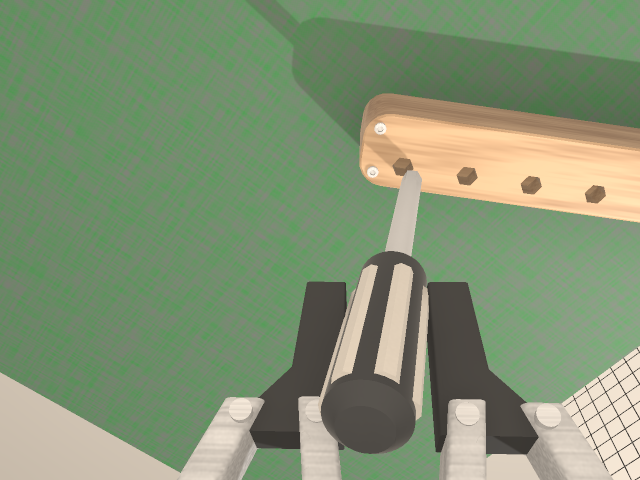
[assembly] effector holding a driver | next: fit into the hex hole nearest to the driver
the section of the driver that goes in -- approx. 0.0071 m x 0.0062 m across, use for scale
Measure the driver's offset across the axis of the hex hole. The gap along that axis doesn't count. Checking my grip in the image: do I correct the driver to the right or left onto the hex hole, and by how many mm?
Left, 2.5 mm

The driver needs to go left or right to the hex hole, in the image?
Left

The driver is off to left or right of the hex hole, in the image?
Right

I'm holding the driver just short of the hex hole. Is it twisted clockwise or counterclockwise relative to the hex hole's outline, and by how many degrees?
Counterclockwise, 9 degrees.

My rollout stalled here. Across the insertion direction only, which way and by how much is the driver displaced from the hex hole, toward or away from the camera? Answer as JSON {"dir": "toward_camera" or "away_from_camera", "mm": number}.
{"dir": "away_from_camera", "mm": 3.3}

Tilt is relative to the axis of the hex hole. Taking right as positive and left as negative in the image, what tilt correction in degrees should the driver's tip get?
-7°

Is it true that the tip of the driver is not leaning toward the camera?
Yes
